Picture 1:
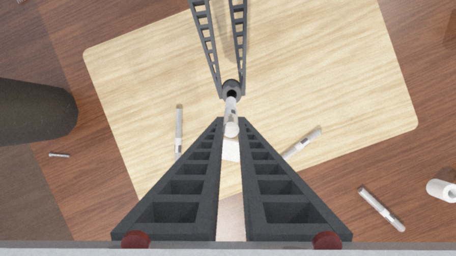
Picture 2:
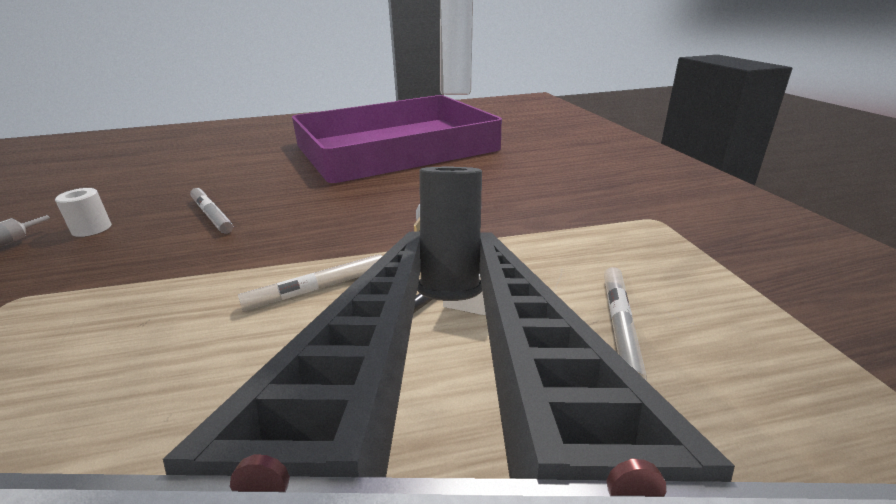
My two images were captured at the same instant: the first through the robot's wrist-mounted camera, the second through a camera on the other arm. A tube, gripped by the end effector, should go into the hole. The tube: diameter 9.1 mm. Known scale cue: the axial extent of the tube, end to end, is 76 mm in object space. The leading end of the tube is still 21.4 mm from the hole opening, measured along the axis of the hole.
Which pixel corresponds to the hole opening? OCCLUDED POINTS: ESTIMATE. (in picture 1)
[231, 94]
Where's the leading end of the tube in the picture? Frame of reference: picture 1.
[230, 101]
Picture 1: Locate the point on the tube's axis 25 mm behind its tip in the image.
[230, 108]
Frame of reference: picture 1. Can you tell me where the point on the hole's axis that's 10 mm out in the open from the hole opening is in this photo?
[231, 96]
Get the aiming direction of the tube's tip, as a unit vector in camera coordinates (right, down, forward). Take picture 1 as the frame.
[0.01, -0.31, 0.95]
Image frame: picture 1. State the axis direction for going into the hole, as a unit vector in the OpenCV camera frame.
[0.01, -0.31, 0.95]
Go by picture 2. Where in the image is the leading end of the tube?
[455, 94]
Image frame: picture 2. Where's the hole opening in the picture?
[450, 169]
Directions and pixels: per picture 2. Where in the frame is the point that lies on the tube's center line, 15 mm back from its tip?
[456, 38]
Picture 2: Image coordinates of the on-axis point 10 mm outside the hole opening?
[451, 134]
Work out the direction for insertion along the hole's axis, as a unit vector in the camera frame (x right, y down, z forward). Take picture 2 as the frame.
[-0.01, 0.97, 0.26]
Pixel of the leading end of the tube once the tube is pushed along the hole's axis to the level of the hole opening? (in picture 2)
[454, 168]
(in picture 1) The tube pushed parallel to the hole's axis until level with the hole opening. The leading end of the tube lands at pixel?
[230, 97]
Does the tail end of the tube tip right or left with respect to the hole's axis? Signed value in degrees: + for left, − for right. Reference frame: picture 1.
0.0
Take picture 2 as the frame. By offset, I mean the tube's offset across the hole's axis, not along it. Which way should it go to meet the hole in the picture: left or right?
Left
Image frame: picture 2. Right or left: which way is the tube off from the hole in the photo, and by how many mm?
Right, 1.1 mm
